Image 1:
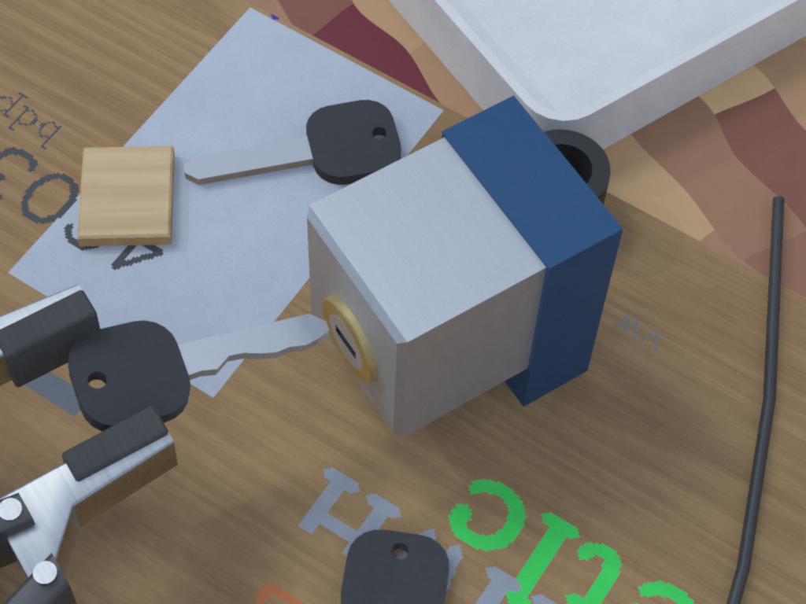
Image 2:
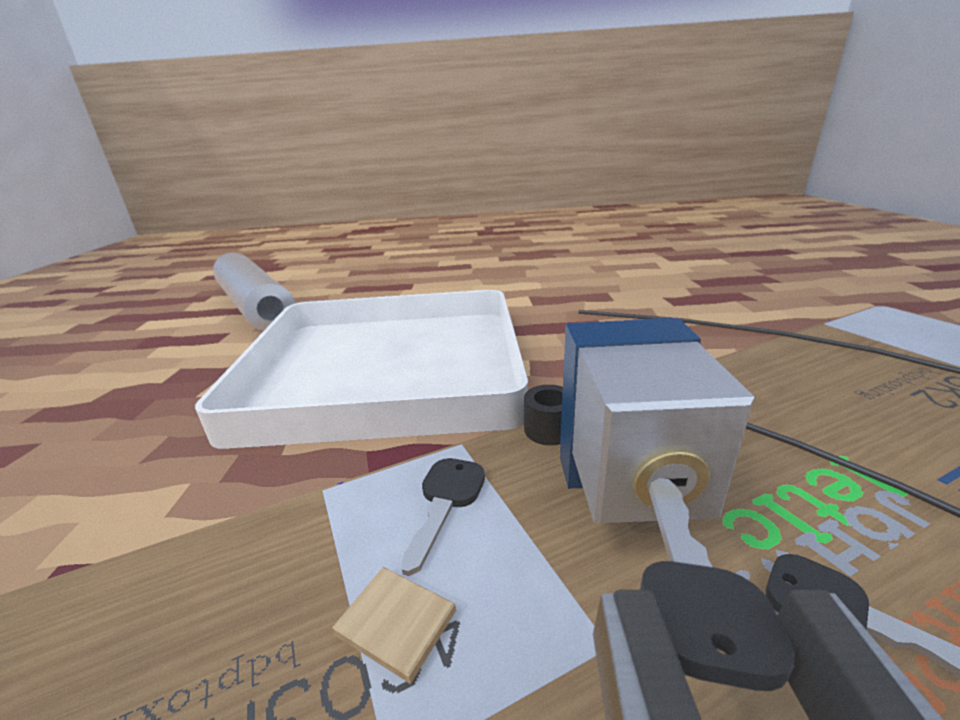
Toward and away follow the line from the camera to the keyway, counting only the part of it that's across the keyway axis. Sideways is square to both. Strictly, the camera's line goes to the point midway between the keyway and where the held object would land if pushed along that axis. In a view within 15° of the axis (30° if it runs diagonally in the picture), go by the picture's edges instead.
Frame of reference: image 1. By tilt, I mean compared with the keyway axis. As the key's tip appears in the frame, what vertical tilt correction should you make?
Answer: Tip tilted up
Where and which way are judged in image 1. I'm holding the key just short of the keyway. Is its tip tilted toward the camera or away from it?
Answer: Away from the camera.
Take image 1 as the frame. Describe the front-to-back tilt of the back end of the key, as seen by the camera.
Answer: Leaning toward the camera
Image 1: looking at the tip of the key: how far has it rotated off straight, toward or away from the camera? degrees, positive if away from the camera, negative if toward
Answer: +4°
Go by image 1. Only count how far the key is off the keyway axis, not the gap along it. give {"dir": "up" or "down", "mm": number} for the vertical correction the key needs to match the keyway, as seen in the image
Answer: {"dir": "down", "mm": 4.6}
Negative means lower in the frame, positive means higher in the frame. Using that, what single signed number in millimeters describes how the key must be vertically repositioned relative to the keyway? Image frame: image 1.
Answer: -4.6 mm
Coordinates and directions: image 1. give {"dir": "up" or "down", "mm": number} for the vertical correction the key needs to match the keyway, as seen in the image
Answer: {"dir": "down", "mm": 4.6}
